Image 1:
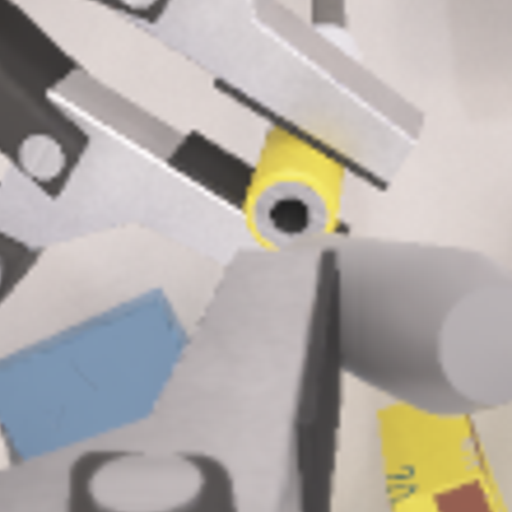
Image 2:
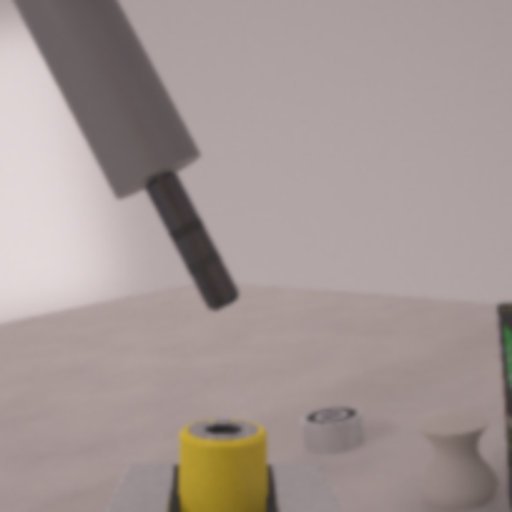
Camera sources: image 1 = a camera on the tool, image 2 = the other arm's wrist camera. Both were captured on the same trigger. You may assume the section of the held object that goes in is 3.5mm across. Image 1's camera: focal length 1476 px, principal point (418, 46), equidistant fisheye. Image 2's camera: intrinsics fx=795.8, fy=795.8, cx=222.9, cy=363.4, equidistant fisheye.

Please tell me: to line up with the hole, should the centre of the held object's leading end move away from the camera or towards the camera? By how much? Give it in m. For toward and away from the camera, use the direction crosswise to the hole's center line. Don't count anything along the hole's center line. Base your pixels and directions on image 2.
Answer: 0.001 m towards
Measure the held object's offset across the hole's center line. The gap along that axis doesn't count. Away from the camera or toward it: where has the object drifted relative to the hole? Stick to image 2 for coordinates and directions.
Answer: Away from it
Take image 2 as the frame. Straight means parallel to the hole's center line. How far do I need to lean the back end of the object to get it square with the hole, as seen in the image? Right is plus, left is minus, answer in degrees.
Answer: 27°
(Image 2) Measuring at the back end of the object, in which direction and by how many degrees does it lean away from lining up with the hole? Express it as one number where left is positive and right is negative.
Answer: +27°
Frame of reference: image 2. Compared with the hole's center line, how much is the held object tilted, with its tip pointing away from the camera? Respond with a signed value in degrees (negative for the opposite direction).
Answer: -3
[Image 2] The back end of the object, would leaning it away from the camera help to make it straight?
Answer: No
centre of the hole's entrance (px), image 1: (290, 215)
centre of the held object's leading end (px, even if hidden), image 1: (290, 281)
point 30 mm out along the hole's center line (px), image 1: (255, 375)
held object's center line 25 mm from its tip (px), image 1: (358, 303)
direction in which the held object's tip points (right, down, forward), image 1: [-0.27, 0.10, 0.96]
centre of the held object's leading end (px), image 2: (226, 305)
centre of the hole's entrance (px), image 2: (223, 429)
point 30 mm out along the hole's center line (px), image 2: (223, 117)
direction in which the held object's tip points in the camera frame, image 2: [0.46, 0.88, 0.14]
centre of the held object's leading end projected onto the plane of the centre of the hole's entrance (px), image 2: (226, 425)
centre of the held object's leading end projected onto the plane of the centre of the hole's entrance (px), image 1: (301, 224)
